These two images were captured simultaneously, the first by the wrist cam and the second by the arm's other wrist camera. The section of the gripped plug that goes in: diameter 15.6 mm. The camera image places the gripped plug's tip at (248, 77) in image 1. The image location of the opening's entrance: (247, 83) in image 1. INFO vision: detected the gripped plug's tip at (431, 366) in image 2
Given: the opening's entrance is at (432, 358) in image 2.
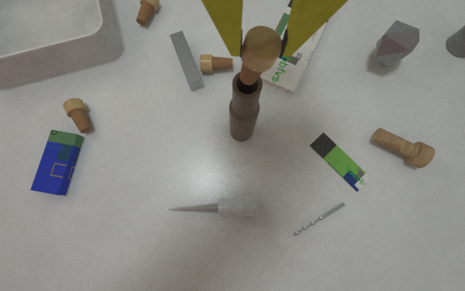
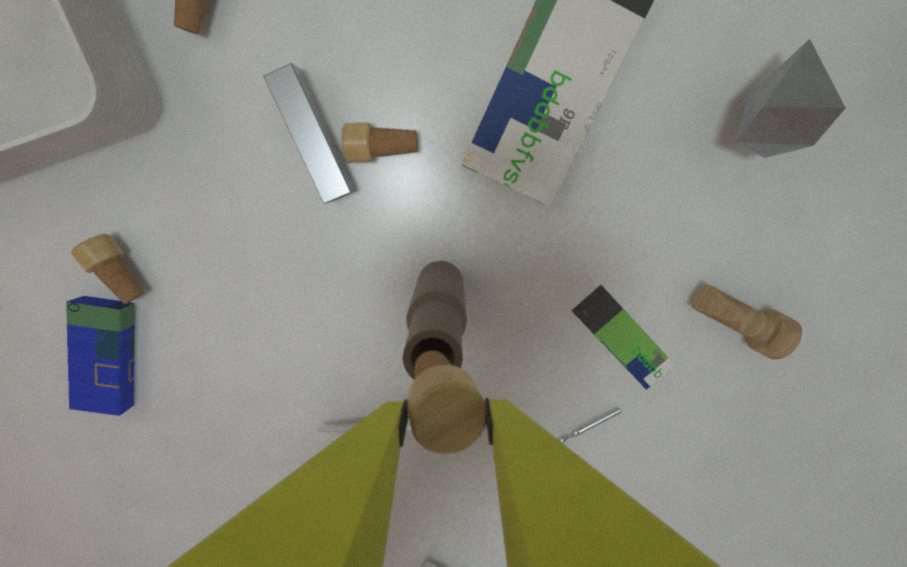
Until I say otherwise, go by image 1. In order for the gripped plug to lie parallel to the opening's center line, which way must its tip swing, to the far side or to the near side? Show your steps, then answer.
Tip at (248, 77)
30 mm back along its center line: (259, 52)
If it were straight, that would be at (251, 52)
The difference has a component of 1.7 px to the far side
At about 1.52 px/mm, that's 1.7 / 1.52 = 1.1 mm
Its back end leans asin(1.1 / 30) = 2° that way, so its tip points to the near side
Final answer: Far side
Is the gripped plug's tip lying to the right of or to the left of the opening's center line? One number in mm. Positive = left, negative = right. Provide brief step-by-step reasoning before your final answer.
Tip at (248, 77), opening at (247, 83)
Gap along the axis ≈ 9.1 mm
Pushed straight in, it lands at (247, 83)
Its miss has a component of 0.1 px left
Scale that way ≈ 1.35 px/mm
Offset = 0.1 / 1.35 = 0.1 mm
Final answer: 0.1
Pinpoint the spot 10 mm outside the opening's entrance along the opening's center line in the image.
(248, 77)
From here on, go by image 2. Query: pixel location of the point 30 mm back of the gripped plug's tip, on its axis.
(444, 404)
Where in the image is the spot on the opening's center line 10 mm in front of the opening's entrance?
(431, 369)
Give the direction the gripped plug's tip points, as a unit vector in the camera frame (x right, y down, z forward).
[-0.17, -0.20, 0.96]
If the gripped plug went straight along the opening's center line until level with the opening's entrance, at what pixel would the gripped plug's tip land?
(432, 357)
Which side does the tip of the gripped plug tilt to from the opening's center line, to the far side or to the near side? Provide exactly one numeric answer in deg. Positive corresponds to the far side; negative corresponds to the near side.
2
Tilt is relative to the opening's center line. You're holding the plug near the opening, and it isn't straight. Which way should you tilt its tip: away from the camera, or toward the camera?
toward
